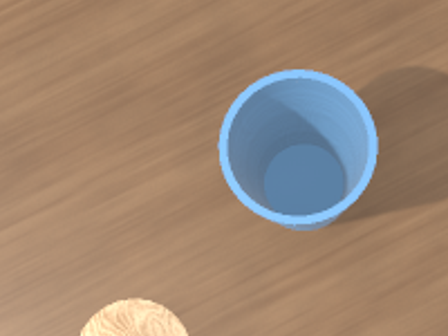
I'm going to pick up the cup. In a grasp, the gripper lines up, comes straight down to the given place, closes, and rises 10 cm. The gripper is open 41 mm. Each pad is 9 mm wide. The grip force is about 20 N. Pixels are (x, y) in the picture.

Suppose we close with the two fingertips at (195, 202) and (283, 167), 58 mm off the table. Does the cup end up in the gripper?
Yes.
